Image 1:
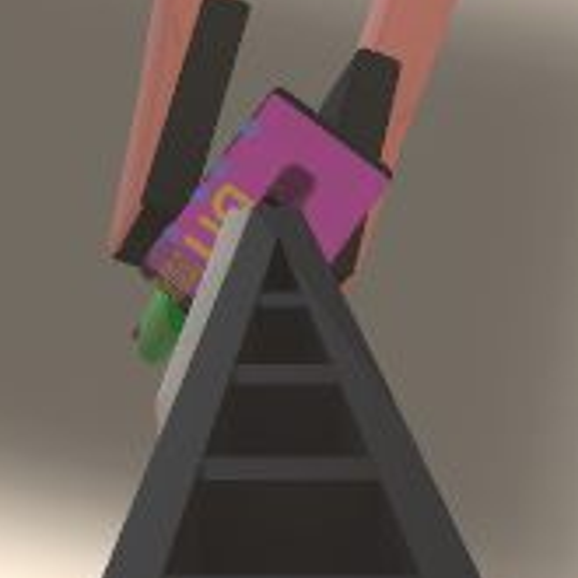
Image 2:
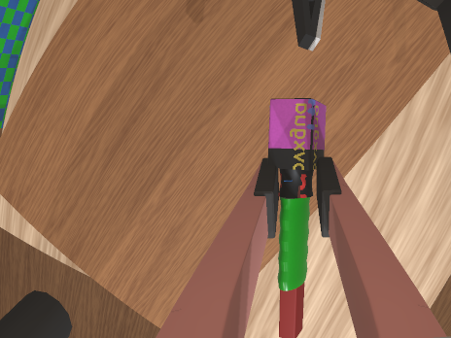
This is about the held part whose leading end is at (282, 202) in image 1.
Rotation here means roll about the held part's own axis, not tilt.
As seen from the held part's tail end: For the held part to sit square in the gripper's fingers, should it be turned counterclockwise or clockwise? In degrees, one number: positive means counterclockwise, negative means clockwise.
-18
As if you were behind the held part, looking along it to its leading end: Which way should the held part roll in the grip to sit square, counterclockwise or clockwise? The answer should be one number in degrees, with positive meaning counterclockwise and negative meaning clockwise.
-18
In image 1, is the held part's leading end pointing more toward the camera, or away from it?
toward
